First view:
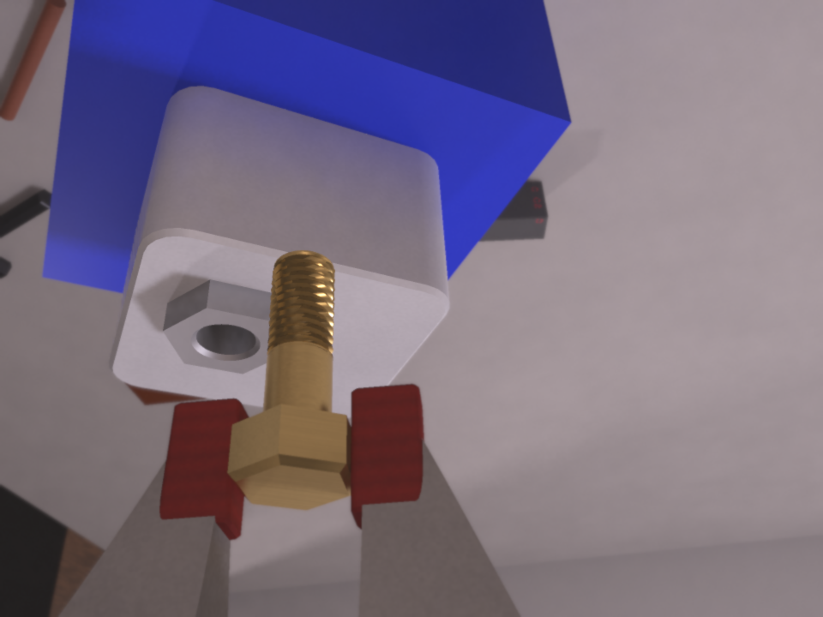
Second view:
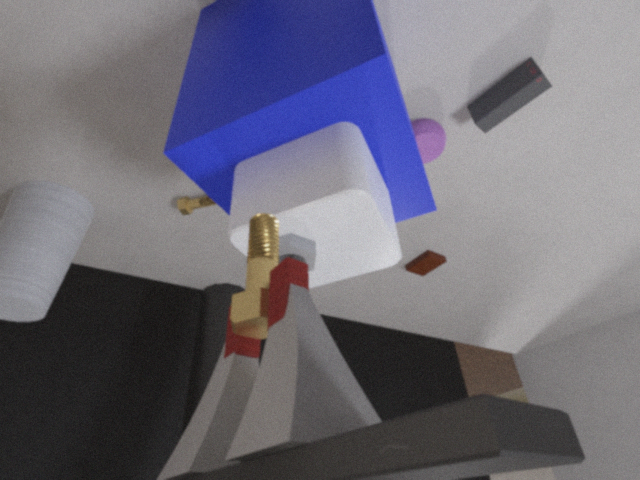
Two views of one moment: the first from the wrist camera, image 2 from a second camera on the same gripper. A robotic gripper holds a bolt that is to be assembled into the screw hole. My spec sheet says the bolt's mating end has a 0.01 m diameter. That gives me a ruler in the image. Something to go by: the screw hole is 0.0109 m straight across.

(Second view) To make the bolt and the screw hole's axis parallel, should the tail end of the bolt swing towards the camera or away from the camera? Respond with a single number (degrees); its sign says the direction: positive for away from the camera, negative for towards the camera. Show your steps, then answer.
If it were straight, the bolt would be seen about 52° from end-on
It's seen about 52° from end-on
Its tail end leans 52 - 52 = 0°
So: 0

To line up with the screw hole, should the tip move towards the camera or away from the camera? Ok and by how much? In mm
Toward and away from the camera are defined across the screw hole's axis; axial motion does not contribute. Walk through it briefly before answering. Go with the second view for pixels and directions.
The second view: tip at (264,221), screw hole at (290,262)
The first view: tip at (304,268), screw hole at (225,343)
Let g be the gap along the axis, d the offset away from the second view's camera, and s the offset to the right in the second view
s ≈ -9.4 mm
In the second view it looks -13.6 mm out along the axis: 0.84 g + 0.53 d + 0.02 s = -13.6
In the first view it looks 10.9 mm across the axis (right is positive): -0.64 d + 0.77 s = 10.9
Solving: g = 1.9 mm, d = -28.3 mm
So: away, 28.3 mm
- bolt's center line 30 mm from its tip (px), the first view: (296,439)
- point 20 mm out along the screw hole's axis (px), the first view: (215,441)
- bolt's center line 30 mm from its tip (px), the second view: (261,304)
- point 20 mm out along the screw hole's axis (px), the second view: (290,308)
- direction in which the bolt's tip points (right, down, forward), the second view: [-0.06, -0.81, 0.58]
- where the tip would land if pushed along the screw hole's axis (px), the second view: (264,217)
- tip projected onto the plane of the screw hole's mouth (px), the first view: (304,258)

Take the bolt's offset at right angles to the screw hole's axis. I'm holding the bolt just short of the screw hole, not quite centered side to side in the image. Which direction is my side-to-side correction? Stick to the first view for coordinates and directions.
Leftward.
